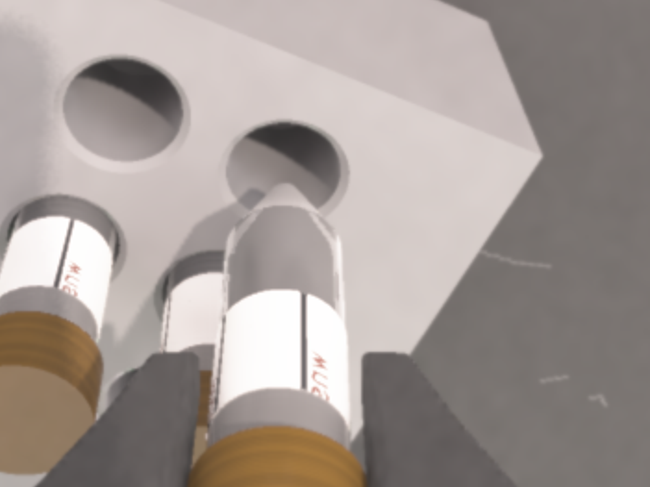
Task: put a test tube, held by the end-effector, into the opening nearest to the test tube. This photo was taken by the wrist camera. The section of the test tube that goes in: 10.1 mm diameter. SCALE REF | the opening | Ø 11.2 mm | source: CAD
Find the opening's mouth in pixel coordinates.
(283, 176)
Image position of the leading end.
(285, 194)
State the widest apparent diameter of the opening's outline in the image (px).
116
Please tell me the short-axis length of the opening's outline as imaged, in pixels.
96
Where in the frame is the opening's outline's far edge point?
(285, 223)
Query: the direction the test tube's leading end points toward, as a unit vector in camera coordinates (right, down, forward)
[0.00, -0.49, 0.87]
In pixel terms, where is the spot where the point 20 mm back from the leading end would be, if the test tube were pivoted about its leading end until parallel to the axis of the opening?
(290, 335)
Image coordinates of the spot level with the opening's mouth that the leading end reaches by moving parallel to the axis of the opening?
(284, 176)
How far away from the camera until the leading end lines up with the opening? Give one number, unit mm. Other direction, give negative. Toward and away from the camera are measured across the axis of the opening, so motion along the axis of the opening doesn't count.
0.0
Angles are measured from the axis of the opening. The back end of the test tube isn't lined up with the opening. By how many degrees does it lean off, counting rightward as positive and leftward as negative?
-2°
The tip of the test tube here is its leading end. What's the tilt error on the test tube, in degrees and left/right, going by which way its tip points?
2° right
